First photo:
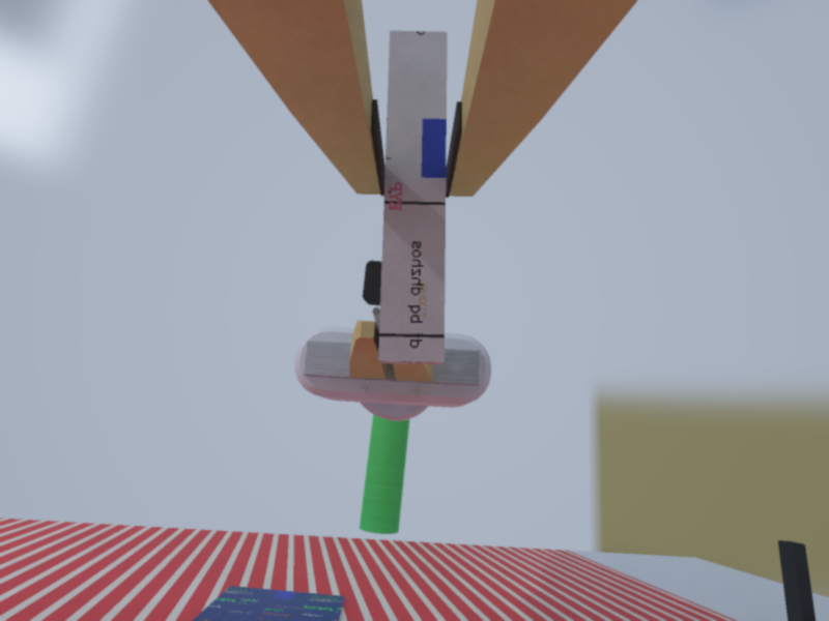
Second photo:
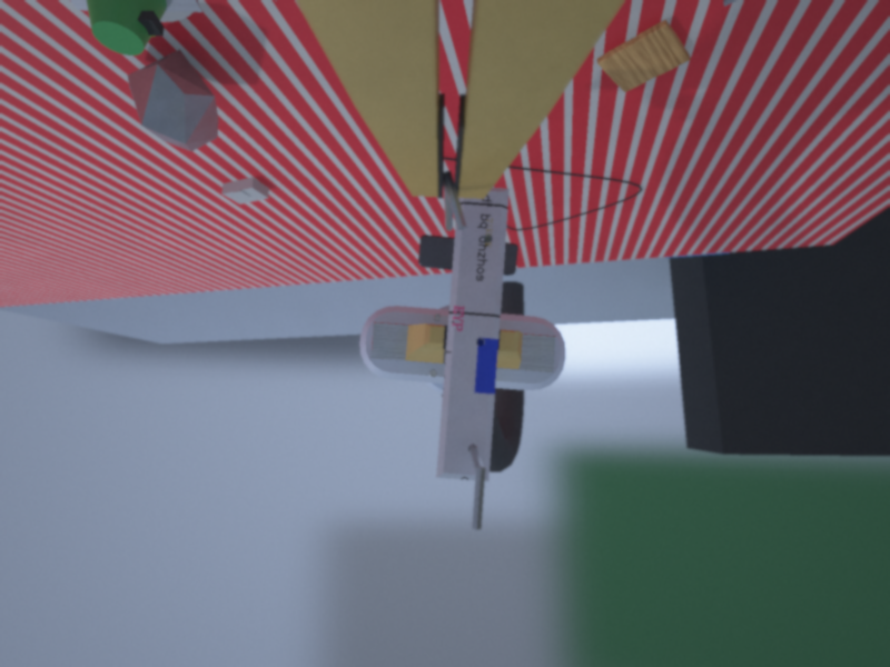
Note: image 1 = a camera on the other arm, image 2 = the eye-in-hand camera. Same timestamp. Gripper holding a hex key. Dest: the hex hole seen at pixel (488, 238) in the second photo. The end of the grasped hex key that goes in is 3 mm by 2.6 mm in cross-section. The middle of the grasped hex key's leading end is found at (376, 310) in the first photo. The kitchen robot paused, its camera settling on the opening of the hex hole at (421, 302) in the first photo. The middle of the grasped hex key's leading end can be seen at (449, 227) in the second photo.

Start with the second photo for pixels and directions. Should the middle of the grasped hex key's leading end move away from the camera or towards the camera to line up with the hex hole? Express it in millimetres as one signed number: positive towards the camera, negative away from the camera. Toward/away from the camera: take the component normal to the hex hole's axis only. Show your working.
Tip at (449, 227), hex hole at (488, 238)
Gap along the axis ≈ 0.2 mm
Pushed straight in, it lands at (449, 227)
Its miss has a component of 4.4 px away from the camera
Scale that way ≈ 2.56 px/mm
Offset = 4.4 / 2.56 = 1.7 mm
So: 1.7
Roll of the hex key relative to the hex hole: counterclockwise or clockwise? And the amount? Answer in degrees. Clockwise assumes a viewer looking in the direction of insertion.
Unclear from this view: probably between 4° clockwise and 25° counterclockwise. A closer look or another angle would help.
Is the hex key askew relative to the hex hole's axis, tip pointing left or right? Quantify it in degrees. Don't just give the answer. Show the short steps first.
Tip at (449, 227)
30 mm back along its center line: (448, 197)
If it were straight, that would be at (449, 201)
The difference has a component of 1.8 px left
At about 3.1 px/mm, that's 1.8 / 3.1 = 0.6 mm
Its rear end leans asin(0.6 / 30) = 1° that way, so its tip points right
So: 1° right
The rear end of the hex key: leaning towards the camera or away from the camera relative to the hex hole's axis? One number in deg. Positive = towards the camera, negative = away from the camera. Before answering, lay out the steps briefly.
Tip at (449, 227)
30 mm back along its center line: (448, 197)
If it were straight, that would be at (449, 201)
The difference has a component of 3.4 px away from the camera
At about 3.04 px/mm, that's 3.4 / 3.04 = 1.1 mm
Its rear end leans asin(1.1 / 30) = 2° that way, so its tip points towards the camera
So: -2
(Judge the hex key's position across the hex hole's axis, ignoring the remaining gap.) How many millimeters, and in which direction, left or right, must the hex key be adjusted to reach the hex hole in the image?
15.4 mm, right
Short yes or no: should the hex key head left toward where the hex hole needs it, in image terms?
No
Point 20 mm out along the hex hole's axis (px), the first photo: (419, 312)
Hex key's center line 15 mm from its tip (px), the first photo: (378, 319)
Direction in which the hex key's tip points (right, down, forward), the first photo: [0.02, -0.21, -0.98]
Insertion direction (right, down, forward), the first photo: [0.01, -0.17, -0.99]
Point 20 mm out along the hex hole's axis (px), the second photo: (493, 223)
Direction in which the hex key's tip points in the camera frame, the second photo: [0.02, 0.11, 0.99]
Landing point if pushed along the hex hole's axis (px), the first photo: (376, 310)
